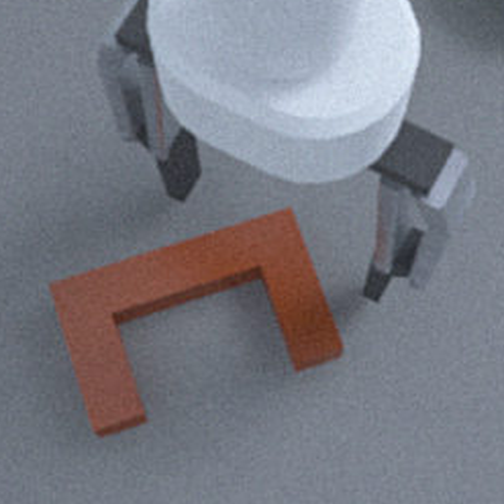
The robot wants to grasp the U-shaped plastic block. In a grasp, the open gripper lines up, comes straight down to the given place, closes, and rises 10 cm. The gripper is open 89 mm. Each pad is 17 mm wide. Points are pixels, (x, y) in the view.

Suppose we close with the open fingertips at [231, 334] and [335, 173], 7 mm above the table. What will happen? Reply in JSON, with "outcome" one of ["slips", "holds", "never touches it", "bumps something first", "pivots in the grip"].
{"outcome": "holds"}
